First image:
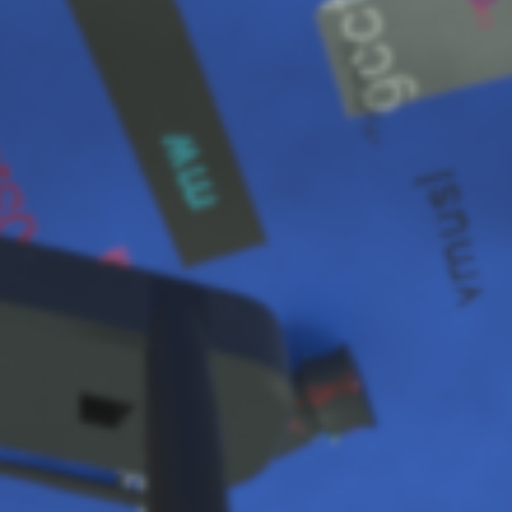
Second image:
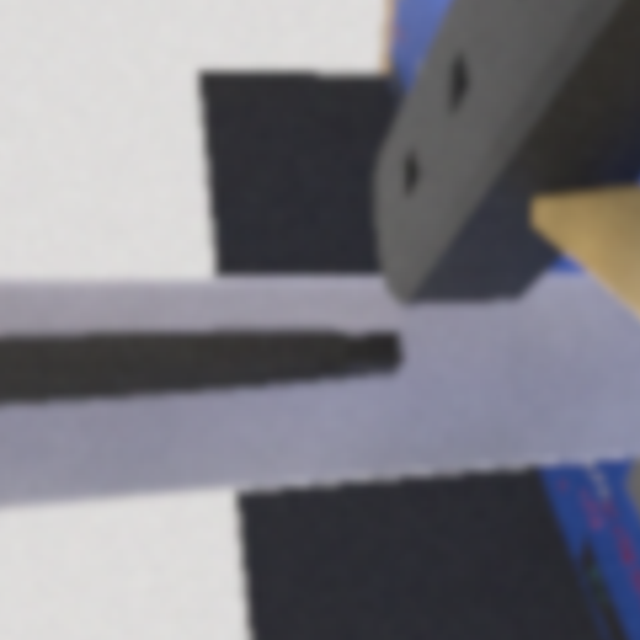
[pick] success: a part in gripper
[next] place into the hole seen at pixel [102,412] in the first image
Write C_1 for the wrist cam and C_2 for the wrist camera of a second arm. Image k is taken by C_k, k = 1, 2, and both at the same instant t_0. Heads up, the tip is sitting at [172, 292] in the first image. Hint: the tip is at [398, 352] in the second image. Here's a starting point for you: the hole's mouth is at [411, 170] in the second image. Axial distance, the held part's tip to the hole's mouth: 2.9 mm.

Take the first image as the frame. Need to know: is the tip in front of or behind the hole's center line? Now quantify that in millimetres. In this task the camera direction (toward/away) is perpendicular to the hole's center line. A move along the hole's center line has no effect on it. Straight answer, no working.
in front, 18.7 mm
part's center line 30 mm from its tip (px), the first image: [185, 471]
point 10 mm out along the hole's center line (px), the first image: [102, 466]
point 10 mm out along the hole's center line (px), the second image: [322, 170]
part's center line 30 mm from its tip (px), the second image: [108, 365]
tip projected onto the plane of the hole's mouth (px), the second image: [424, 351]
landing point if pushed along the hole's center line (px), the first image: [171, 278]
